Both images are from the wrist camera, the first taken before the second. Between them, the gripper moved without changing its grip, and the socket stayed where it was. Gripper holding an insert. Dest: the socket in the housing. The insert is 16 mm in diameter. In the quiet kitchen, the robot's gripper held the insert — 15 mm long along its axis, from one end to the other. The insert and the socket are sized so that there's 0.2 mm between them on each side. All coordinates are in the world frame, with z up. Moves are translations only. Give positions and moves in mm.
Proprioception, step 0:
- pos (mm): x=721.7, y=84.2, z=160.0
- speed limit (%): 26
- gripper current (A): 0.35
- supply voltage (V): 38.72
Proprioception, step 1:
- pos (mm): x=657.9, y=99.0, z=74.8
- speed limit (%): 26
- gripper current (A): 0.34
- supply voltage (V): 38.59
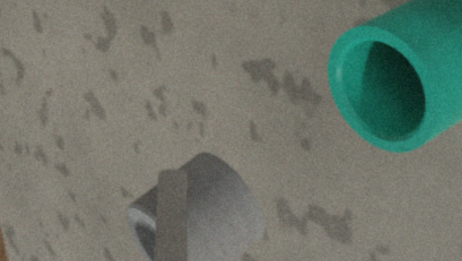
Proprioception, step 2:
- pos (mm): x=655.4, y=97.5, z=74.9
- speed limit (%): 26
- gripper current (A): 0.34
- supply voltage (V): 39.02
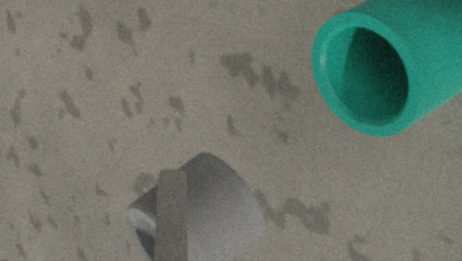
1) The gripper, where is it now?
x=655.4, y=97.5, z=74.9
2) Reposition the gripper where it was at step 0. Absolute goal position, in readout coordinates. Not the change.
x=721.7, y=84.2, z=160.0
